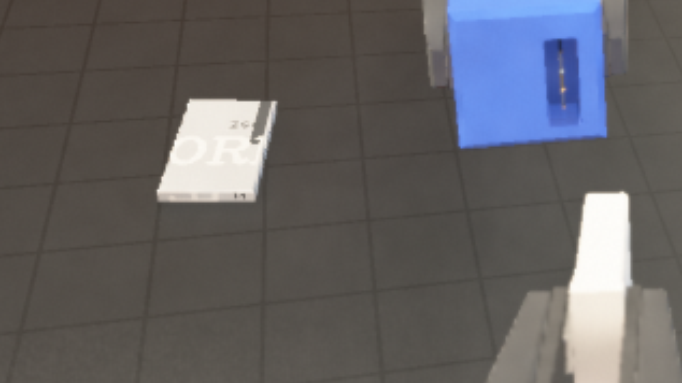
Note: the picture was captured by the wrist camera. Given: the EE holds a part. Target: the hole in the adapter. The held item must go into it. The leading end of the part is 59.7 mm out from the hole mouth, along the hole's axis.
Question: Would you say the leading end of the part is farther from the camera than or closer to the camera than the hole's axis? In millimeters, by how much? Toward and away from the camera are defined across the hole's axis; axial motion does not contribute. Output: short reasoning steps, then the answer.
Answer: Leading end at (609, 246), hole at (562, 83)
Gap along the axis ≈ 59.7 mm
Pushed straight in, it lands at (585, 94)
Its miss has a component of 13.9 px farther from the camera
Scale that way ≈ 4.36 px/mm
Offset = 13.9 / 4.36 = 3.2 mm
Answer: 3.2 mm farther

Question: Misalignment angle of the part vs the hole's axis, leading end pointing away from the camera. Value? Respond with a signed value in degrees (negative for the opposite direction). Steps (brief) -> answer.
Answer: If it were straight, the part would be seen about 32° from end-on
It's seen about 32° from end-on
Its back end leans 32 - 32 = 0°
Answer: 0

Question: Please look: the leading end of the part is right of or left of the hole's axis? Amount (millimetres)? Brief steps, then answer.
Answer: Leading end at (609, 246), hole at (562, 83)
Gap along the axis ≈ 59.7 mm
Pushed straight in, it lands at (585, 94)
Its miss has a component of 20.9 px right
Scale that way ≈ 4.8 px/mm
Offset = 20.9 / 4.8 = 4.4 mm
Answer: 4.4 mm right

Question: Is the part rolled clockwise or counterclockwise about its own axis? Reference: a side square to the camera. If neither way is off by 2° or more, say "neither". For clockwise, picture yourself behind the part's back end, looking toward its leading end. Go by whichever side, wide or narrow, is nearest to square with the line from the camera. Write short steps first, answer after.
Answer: Across its leading end, its midline runs from (588, 246) to (629, 245)
Square to the camera, that would run from (588, 244) to (629, 248)
So it's rolled about 7° counterclockwise
Answer: counterclockwise

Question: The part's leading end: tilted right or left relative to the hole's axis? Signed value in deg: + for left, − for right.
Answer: -7

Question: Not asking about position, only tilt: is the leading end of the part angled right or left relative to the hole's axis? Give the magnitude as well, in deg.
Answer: 7° right
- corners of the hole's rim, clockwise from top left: (543, 39), (577, 37), (581, 125), (548, 127)
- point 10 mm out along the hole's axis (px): (565, 103)
